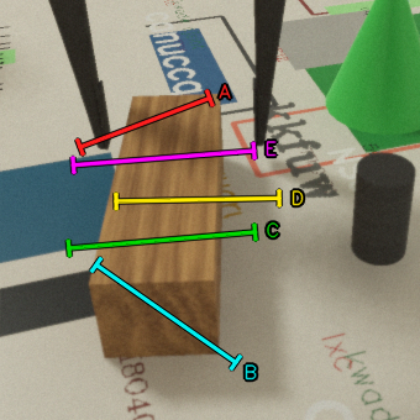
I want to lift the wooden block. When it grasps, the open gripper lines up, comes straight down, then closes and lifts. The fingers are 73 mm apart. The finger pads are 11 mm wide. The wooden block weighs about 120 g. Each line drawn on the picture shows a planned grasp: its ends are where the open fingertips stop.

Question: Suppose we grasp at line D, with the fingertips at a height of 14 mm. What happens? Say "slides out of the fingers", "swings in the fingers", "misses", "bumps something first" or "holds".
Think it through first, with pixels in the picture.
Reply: Open fingertips: (116, 201) and (279, 198)
Way in: clear.
The fingers overlap it by 24 mm from their tips.
Width at the pads: 43 mm
Once gripped, the pads press on it head-on.
Weight: about 120 g
Center of mass: (170, 207), 12 mm horizontally from the middle of where it's gripped
The pads can hold that.
Answer: holds
